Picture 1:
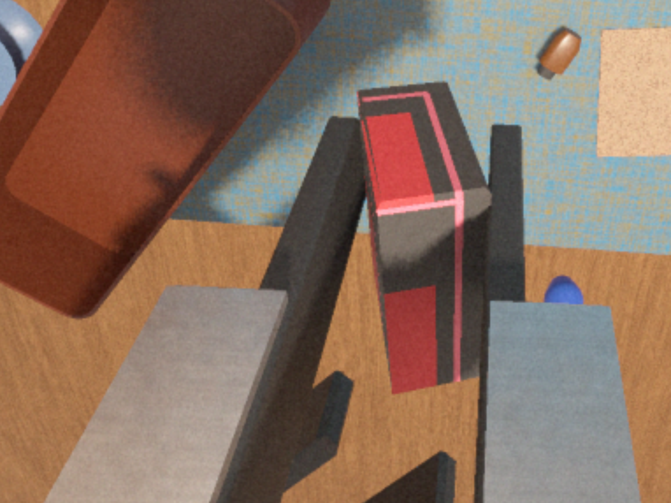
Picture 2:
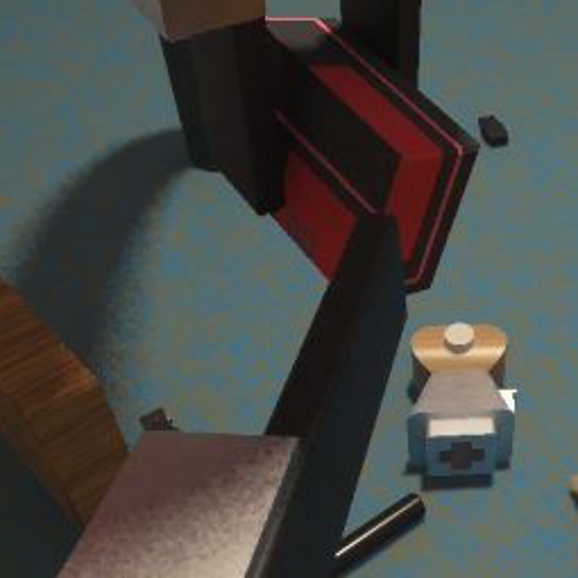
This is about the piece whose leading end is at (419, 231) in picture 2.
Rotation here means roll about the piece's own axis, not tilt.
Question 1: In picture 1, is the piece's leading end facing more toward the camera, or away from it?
Away

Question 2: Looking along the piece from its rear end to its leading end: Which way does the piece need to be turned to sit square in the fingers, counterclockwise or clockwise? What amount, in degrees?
16° clockwise

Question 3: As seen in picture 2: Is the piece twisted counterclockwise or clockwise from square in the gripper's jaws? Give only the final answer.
Clockwise

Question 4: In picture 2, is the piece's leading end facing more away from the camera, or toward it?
Toward

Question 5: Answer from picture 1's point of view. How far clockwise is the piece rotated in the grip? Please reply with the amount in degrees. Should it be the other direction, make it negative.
-16
